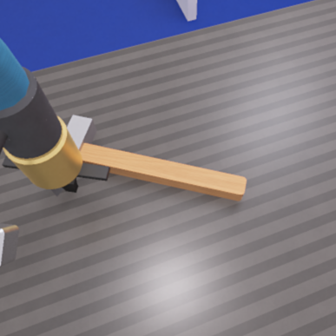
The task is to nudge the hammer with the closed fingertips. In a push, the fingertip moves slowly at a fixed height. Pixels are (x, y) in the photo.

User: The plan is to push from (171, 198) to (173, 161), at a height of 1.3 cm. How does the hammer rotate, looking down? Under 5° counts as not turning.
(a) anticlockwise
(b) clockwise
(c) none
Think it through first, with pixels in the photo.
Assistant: In the photo, it goes mostly up.
The center of mass is at (83, 151).
The push's line passes right of the center of mass.
Pushing up, right of the center of mass, turns it counterclockwise.
Answer: a
